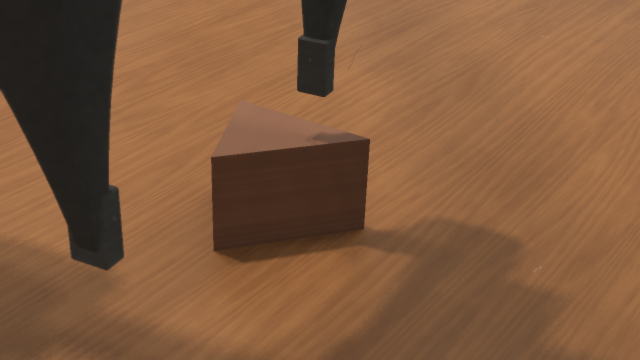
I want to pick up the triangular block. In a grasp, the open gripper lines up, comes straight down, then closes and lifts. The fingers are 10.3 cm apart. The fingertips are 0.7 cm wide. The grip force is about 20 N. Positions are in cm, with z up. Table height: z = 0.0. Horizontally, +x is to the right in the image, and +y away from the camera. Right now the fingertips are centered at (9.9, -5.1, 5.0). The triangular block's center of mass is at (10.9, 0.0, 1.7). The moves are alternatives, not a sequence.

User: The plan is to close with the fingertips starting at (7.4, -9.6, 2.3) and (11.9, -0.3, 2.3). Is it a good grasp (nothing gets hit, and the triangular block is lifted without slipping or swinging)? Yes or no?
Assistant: No

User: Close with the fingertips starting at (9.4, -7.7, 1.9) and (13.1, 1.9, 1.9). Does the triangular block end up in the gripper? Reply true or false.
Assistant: true

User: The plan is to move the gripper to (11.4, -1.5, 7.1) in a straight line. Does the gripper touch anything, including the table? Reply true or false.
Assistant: false

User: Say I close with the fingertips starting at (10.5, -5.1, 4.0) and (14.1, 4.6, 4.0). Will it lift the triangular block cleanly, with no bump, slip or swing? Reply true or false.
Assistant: false

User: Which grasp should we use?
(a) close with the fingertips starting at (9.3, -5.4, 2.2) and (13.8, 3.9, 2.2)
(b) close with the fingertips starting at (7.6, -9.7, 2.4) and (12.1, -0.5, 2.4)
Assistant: (a)

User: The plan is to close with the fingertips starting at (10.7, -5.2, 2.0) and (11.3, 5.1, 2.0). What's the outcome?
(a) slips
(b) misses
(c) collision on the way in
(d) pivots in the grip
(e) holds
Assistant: e
